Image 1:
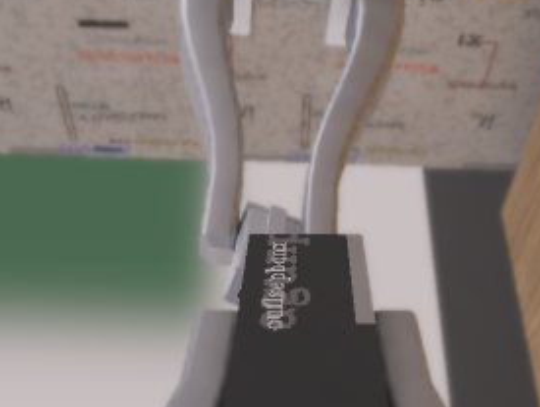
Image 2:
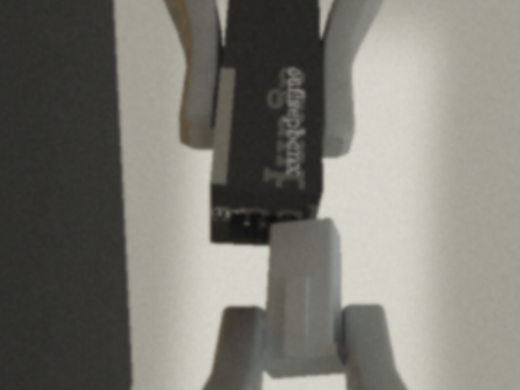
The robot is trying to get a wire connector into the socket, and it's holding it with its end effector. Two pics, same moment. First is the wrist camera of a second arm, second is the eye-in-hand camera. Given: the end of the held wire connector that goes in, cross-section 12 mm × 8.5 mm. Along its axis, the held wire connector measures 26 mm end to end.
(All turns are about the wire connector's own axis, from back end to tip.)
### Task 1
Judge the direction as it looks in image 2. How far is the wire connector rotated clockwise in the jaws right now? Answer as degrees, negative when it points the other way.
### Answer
-15
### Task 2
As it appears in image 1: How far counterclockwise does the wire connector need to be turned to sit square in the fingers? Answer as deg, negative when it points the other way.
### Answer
15
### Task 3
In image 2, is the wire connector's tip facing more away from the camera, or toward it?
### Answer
away
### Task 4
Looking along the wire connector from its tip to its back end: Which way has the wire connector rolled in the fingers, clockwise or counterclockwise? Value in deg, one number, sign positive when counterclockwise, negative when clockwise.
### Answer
-15
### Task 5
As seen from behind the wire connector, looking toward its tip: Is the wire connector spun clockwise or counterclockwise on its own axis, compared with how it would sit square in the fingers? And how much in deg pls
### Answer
counterclockwise, 15 deg
